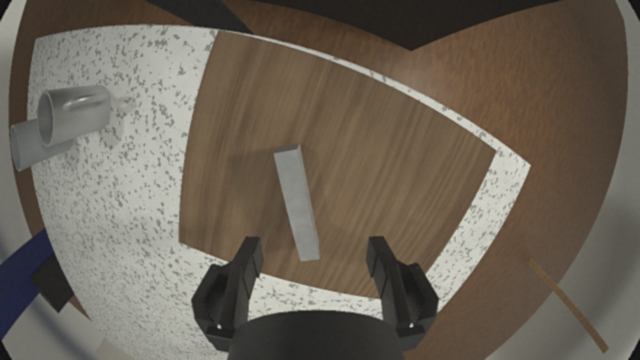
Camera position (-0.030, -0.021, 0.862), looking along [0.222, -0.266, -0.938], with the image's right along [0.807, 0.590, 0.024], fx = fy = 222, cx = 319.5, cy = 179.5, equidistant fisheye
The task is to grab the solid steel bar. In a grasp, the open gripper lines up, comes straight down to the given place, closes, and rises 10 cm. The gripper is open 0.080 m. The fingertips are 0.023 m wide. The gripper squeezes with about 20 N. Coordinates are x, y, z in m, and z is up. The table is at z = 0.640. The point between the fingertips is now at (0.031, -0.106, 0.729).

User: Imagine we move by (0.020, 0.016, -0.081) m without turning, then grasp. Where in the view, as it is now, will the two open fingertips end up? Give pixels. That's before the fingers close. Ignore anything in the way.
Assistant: (300, 201) and (374, 200)

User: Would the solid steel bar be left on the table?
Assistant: Yes.

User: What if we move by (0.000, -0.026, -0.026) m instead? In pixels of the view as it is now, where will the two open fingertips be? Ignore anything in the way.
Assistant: (254, 249) and (342, 250)

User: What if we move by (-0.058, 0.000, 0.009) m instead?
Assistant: (193, 214) and (304, 217)

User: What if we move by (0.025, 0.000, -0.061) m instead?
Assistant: (295, 224) and (372, 223)

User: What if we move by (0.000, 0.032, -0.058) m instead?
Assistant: (291, 188) and (376, 188)
